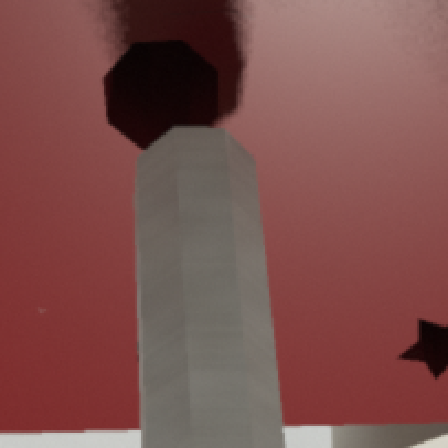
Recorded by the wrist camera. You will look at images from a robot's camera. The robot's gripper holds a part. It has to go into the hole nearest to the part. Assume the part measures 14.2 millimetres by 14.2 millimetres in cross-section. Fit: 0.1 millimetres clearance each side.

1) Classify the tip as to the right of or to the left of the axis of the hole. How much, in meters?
0.005 m right
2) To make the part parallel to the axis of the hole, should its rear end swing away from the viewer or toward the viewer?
toward
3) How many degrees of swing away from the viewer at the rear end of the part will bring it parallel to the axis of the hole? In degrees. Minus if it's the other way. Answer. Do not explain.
-3
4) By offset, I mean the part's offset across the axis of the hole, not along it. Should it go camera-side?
Yes.
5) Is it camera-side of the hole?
No.
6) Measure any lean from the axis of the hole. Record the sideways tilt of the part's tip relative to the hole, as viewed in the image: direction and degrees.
Left, 5°
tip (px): [193, 179]
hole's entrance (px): [161, 96]
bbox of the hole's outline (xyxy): [103, 39, 218, 149]
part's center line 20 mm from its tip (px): [201, 295]
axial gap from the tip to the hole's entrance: 0.014 m
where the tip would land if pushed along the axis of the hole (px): [197, 111]
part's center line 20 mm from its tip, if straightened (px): [187, 286]
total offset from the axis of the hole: 0.005 m
